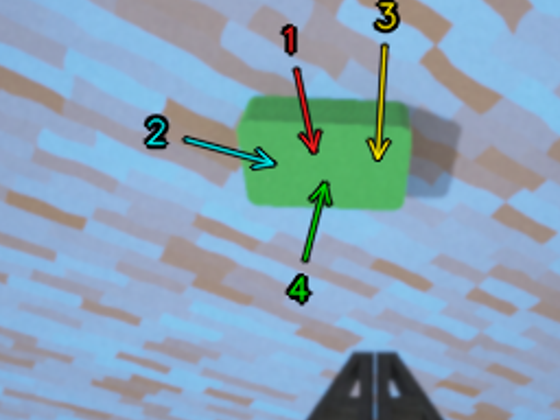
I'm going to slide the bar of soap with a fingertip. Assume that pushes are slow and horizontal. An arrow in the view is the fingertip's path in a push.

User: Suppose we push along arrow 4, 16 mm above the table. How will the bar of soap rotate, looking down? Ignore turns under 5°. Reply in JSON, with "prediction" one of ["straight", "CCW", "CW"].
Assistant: {"prediction": "straight"}
